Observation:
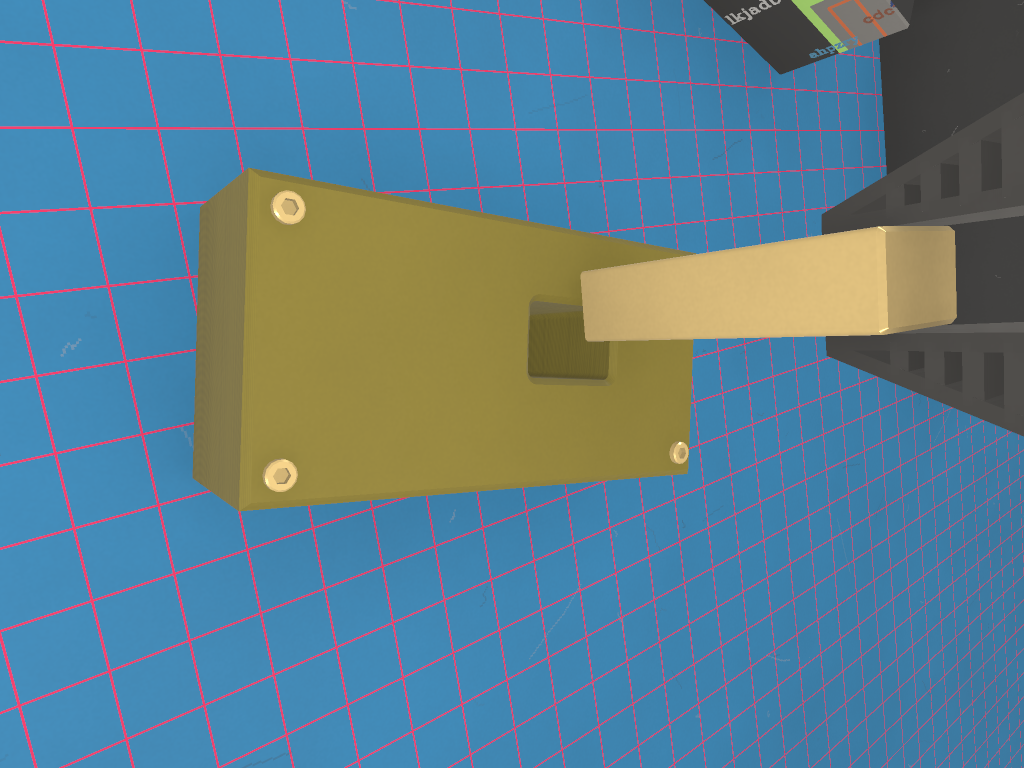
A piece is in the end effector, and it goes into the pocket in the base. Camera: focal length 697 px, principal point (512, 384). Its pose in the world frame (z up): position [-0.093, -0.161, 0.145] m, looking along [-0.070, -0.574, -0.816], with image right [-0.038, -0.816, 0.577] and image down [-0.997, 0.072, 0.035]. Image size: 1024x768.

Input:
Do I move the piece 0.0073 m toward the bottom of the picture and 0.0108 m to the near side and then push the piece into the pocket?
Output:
No. Turn the piece 8° clockwise, as seen from its rear end. Then make that move, and push it straight in.
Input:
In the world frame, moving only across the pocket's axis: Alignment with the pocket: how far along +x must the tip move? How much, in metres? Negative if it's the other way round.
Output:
-0.0075
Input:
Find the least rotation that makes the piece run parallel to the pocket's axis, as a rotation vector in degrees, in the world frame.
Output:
[1, 0, 0]
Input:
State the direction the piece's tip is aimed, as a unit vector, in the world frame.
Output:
[0.00, -0.02, -1.00]
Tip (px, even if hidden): (617, 303)
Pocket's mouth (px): (575, 341)
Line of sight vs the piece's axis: 43°
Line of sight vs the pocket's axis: 40°
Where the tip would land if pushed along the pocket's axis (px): (612, 304)
